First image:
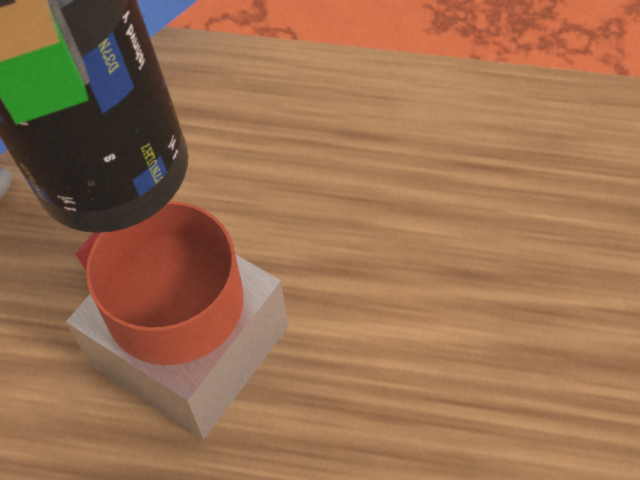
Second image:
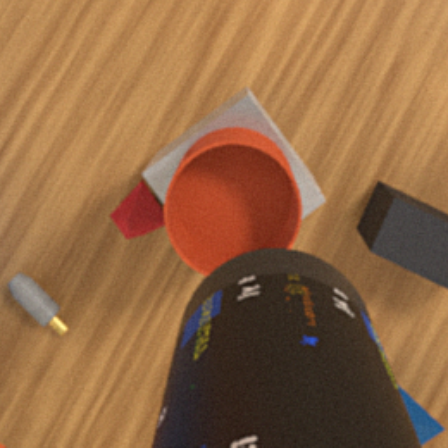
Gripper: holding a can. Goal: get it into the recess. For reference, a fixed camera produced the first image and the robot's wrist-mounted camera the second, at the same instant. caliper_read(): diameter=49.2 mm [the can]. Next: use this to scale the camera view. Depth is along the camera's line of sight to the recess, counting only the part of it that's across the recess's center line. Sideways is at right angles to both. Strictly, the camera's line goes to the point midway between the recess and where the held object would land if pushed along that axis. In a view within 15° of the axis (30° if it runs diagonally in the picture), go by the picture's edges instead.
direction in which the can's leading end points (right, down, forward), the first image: [0.10, 0.52, 0.85]
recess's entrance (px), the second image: (233, 210)
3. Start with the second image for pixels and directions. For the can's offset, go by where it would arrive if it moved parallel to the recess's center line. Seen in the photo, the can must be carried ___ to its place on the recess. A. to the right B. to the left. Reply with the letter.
B
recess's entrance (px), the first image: (160, 263)
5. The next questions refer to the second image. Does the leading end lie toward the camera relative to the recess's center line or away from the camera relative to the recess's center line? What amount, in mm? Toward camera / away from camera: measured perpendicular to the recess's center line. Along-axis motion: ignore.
away, 4.5 mm
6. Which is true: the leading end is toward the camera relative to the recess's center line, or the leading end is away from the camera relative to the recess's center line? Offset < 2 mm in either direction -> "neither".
away
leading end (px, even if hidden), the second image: (275, 340)
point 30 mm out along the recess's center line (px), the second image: (232, 240)
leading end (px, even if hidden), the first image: (112, 169)
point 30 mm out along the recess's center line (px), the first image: (146, 222)
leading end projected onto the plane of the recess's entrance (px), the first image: (158, 291)
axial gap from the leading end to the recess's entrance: 81.2 mm
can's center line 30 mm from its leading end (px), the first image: (85, 110)
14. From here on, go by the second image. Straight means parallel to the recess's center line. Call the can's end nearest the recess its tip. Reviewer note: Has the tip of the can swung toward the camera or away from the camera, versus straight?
The tip has swung 3° toward the camera.
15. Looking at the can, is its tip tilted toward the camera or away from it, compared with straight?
toward
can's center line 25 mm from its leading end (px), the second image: (282, 425)
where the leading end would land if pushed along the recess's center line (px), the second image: (261, 219)
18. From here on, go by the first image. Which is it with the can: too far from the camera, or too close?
Too close to the camera, 11.6 mm.
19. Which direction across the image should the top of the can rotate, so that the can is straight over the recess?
Right
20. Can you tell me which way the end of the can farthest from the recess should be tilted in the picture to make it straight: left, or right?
Right
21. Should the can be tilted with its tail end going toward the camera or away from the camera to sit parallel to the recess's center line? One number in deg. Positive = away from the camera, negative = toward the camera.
-1
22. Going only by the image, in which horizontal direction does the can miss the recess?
Leftward
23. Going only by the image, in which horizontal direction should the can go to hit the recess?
Rightward
